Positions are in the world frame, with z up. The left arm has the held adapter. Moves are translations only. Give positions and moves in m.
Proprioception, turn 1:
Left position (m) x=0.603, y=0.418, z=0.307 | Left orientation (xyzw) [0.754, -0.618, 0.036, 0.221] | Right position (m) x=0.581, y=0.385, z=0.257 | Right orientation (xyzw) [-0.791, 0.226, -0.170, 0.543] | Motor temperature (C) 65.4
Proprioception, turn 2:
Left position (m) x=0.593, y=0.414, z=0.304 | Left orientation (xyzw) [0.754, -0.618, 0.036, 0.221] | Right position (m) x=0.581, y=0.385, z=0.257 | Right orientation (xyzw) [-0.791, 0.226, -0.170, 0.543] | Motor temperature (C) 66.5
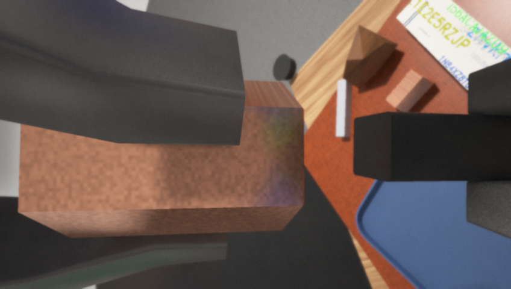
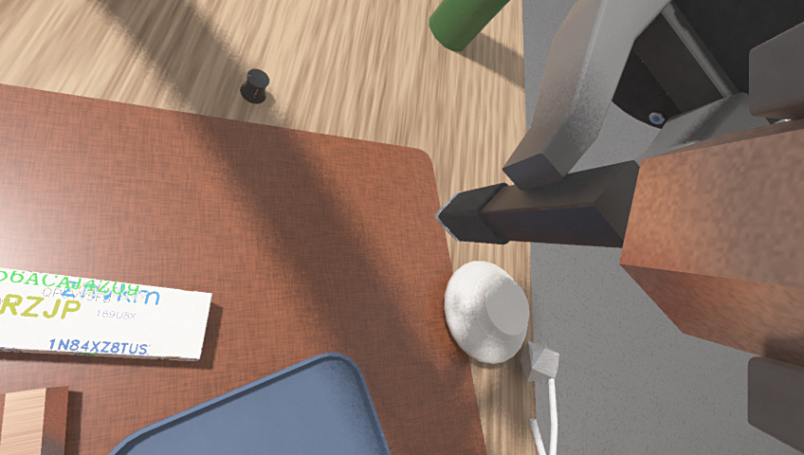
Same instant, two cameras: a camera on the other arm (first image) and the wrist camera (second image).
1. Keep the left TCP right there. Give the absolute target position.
x=0.593, y=0.414, z=0.304
